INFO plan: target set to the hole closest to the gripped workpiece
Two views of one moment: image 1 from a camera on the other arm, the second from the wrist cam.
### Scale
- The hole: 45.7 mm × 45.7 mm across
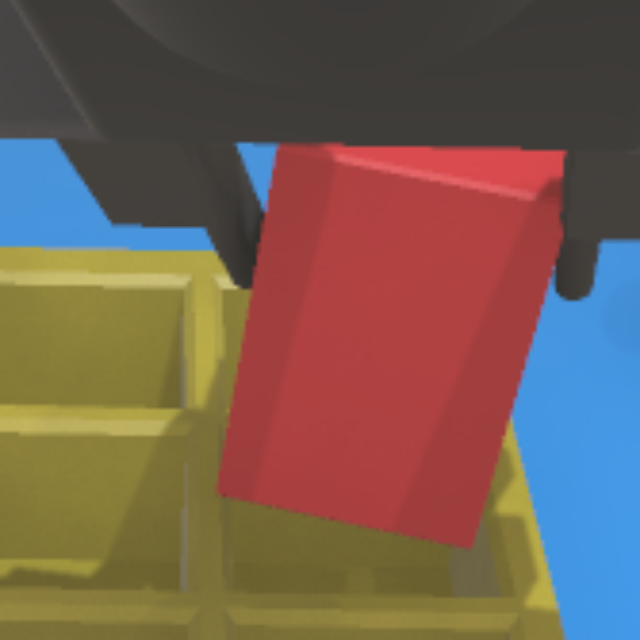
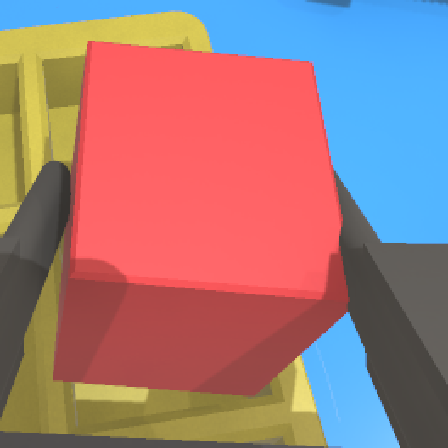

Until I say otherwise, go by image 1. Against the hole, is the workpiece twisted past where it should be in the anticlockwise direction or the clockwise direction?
clockwise
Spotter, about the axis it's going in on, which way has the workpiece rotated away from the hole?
Clockwise
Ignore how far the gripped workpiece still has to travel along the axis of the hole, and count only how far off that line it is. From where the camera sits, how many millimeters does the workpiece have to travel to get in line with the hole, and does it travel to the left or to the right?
1.6 mm, to the right
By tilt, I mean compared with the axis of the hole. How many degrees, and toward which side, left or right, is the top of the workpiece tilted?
6 degrees, right
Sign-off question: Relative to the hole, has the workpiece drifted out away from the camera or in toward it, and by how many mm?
Out away from the camera, 0.9 mm
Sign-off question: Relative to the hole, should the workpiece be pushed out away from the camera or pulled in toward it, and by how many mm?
In toward the camera, 0.9 mm
